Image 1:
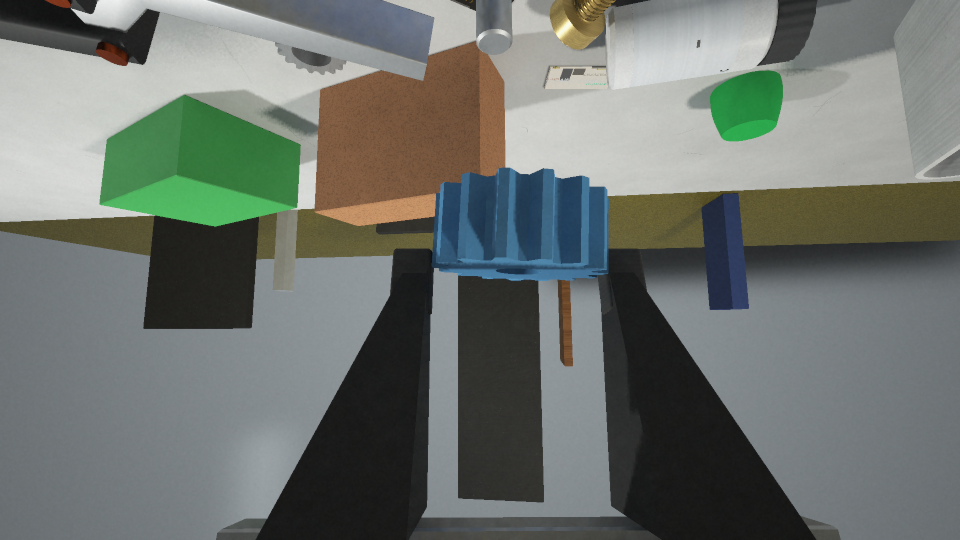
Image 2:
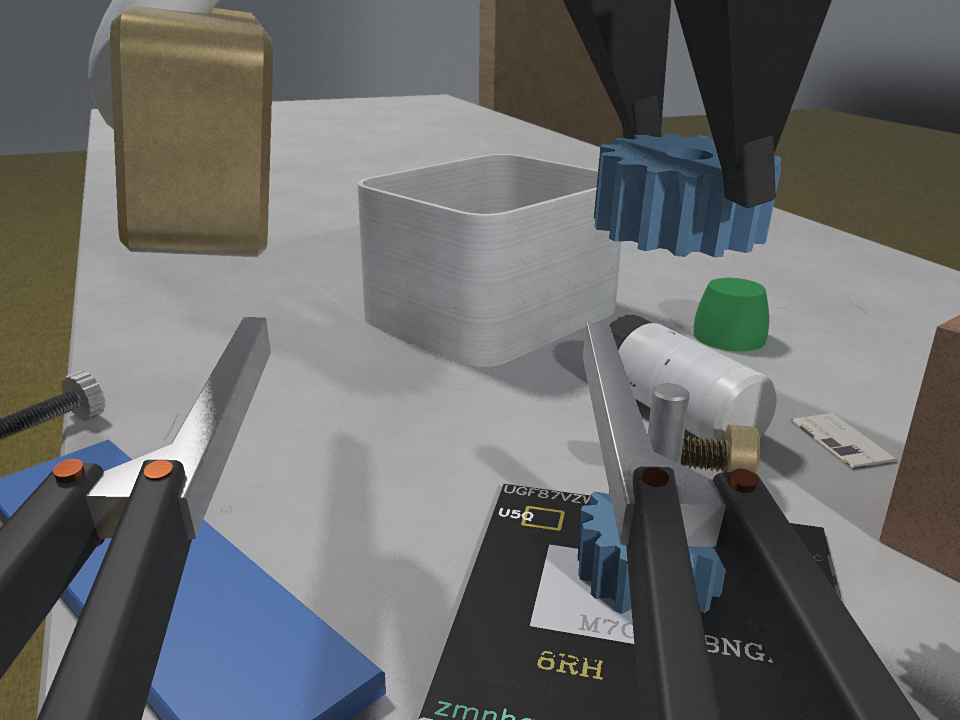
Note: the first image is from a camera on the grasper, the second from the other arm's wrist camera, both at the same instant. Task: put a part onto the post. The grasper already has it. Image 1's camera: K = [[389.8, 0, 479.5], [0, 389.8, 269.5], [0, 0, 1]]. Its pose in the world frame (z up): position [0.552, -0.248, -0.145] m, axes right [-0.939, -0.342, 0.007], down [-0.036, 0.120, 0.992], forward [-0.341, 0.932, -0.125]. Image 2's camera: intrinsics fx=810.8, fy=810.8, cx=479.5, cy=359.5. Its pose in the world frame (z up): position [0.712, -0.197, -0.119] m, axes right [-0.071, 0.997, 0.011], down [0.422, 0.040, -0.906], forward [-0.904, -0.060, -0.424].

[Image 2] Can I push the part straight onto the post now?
No. Swing the part's back end 2.8 degrees away from the camera, pivoting on its leading end. Move the part 3 mm right and 5 mm toward the camera. Then slide it straight on.
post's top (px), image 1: (494, 44)
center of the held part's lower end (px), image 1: (520, 200)
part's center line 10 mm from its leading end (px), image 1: (519, 238)
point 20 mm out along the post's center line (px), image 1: (495, 114)
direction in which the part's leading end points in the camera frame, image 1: [0.05, -0.99, 0.13]
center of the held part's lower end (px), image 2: (678, 226)
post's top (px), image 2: (671, 390)
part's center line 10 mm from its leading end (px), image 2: (684, 188)
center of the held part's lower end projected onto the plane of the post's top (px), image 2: (660, 380)
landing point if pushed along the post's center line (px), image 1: (517, 44)

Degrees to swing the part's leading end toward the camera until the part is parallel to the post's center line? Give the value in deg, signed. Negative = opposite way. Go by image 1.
0.4
